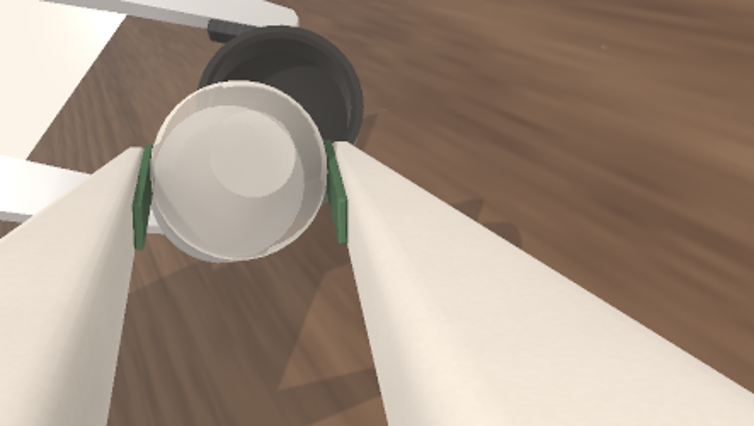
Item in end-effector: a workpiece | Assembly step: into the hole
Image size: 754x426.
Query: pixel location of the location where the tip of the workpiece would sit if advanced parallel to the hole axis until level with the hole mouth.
(221, 203)
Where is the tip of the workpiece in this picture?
(220, 190)
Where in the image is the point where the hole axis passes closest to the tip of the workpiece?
(281, 86)
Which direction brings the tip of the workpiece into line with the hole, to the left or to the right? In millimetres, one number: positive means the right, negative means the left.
9.4
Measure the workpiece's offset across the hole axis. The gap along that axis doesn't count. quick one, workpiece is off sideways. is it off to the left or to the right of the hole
to the left
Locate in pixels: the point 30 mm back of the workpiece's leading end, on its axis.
(247, 159)
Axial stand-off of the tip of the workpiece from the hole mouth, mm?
8.8 mm
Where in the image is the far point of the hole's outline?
(279, 36)
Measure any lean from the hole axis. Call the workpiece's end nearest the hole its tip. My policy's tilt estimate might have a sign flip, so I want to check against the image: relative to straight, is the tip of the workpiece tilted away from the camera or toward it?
The tip is tilted away from the camera.
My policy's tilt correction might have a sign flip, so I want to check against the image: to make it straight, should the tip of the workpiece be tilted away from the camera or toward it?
The tip should be tilted toward the camera.
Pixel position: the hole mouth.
(279, 103)
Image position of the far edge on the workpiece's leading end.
(222, 123)
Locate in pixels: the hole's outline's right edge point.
(351, 103)
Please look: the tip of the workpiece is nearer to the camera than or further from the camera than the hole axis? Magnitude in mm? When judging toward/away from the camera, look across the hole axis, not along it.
nearer, 17.0 mm
